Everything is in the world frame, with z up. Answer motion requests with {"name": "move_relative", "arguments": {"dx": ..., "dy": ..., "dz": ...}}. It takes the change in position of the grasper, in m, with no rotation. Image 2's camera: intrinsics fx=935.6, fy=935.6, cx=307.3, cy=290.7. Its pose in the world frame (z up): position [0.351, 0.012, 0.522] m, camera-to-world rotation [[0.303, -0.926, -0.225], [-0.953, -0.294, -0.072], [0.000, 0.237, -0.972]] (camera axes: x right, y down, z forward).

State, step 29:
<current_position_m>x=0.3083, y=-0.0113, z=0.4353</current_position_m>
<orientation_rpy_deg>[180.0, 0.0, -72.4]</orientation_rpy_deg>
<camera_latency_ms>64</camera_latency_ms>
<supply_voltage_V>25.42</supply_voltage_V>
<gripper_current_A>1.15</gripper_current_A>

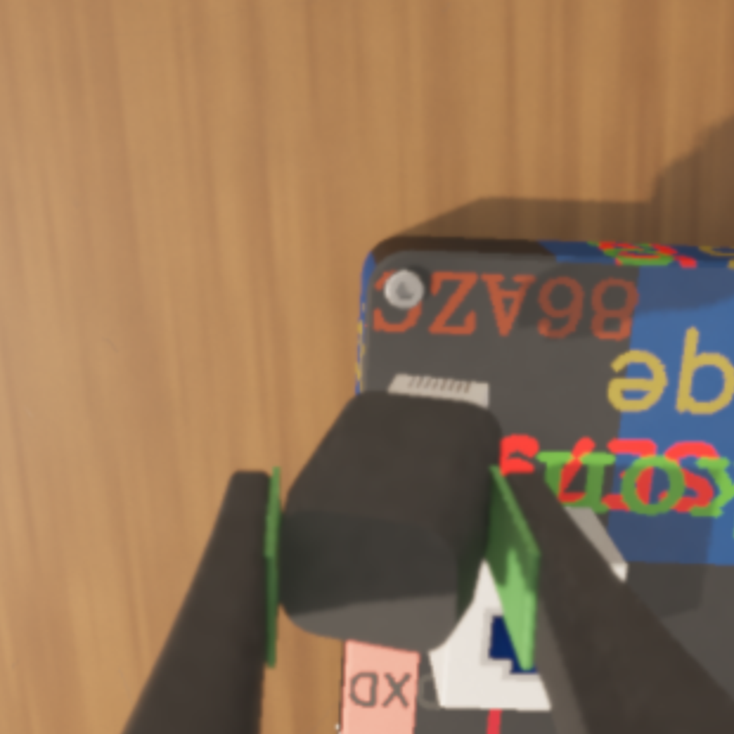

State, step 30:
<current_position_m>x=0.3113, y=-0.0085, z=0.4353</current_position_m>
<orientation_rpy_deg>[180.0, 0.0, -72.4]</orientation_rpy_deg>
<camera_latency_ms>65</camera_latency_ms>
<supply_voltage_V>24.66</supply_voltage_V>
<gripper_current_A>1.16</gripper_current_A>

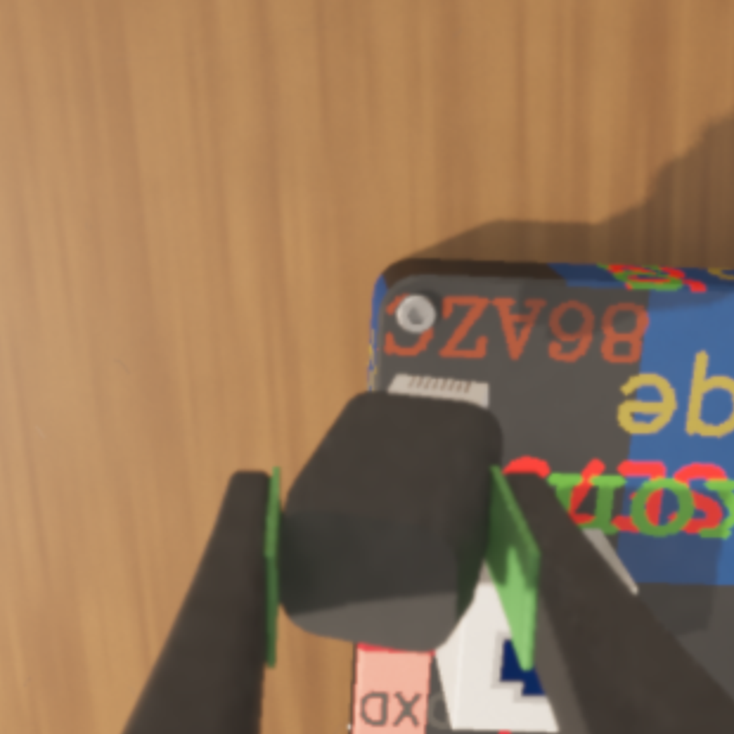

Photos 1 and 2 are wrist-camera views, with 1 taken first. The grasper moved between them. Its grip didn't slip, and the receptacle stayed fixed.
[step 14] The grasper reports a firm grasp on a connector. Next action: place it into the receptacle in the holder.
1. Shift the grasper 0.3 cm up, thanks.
{"name": "move_relative", "arguments": {"dx": 0.0000, "dy": 0.0000, "dz": 0.0030}}
